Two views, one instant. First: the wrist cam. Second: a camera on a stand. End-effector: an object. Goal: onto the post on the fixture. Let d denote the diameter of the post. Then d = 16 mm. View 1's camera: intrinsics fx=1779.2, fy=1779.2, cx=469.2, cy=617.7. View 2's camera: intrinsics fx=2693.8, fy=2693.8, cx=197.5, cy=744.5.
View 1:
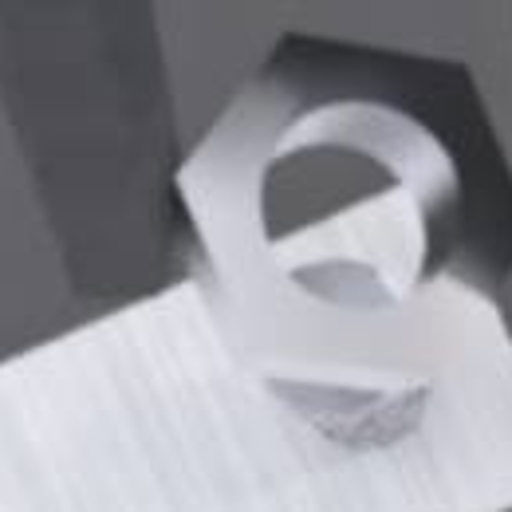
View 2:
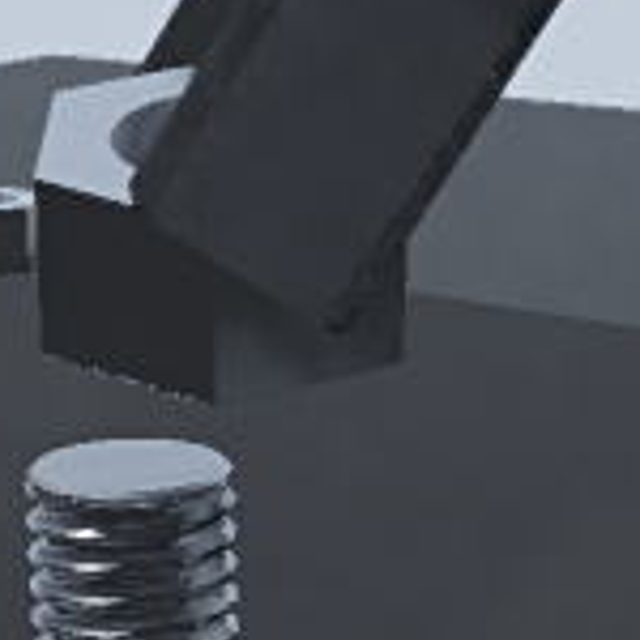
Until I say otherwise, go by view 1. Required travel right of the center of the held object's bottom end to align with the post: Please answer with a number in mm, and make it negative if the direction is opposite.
-0.6
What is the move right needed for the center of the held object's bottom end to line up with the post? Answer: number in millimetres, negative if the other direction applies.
-0.6
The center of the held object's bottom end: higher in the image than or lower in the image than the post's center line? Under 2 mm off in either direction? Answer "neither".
Higher
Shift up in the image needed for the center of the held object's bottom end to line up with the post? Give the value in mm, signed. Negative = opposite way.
-7.5
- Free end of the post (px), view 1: [334, 338]
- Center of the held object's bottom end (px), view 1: [331, 237]
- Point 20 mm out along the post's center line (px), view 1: [317, 310]
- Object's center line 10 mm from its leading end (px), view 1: [353, 215]
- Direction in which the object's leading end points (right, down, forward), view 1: [-0.25, -0.03, 0.97]
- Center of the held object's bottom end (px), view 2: [226, 312]
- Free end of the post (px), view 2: [129, 464]
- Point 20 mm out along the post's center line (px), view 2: [119, 196]
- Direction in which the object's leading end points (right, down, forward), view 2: [0.00, 0.81, 0.59]
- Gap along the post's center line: 11.4 mm
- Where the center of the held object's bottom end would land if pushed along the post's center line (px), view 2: [229, 462]
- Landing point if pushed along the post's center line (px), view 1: [340, 258]
